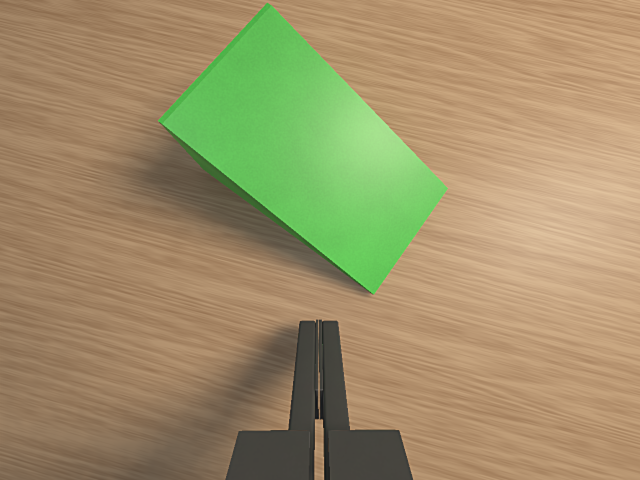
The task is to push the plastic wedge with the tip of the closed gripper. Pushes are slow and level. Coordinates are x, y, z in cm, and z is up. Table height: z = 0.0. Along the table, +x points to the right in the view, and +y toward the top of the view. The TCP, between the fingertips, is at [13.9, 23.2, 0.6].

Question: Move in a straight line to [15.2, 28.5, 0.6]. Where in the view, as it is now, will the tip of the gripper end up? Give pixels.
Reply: [348, 204]

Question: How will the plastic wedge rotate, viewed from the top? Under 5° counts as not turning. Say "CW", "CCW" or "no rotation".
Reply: CCW
